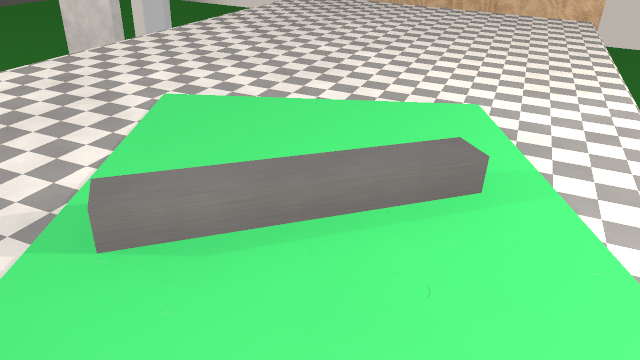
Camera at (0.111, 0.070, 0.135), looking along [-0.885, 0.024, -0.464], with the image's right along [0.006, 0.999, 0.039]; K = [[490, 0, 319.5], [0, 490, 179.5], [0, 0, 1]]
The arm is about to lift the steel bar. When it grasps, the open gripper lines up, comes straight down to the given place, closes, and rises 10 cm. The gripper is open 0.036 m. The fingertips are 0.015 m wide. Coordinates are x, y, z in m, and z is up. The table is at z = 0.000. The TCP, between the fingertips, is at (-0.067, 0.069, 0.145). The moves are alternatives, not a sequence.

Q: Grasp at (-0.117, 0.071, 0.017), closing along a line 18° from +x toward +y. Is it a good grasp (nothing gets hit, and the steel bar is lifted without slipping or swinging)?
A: Yes.

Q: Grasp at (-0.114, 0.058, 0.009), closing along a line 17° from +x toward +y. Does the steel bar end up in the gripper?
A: Yes

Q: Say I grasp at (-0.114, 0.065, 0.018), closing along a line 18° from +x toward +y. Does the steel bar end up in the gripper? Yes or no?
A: Yes

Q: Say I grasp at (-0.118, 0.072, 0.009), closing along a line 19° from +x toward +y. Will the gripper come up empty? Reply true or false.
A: false
